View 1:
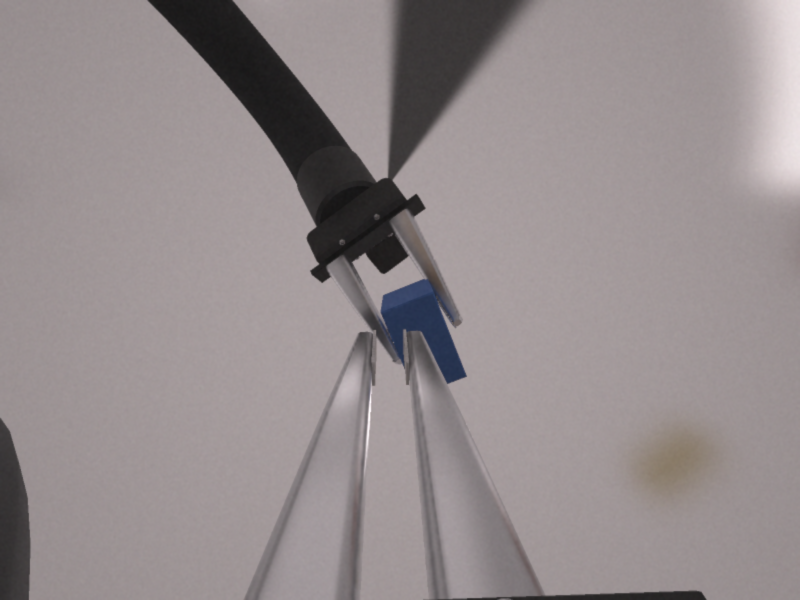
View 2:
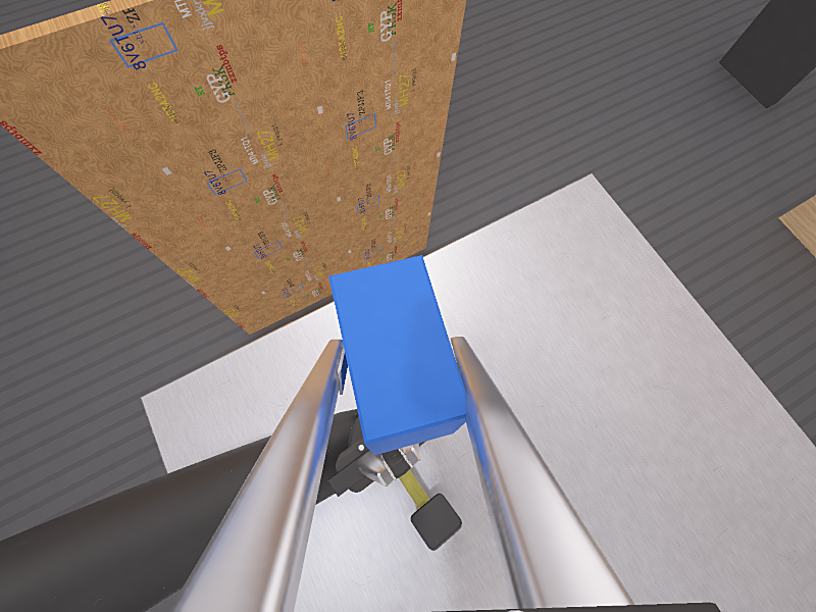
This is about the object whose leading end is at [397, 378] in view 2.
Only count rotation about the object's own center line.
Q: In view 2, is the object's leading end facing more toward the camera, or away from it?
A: Away
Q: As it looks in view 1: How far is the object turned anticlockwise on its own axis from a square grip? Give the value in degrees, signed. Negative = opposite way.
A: -13
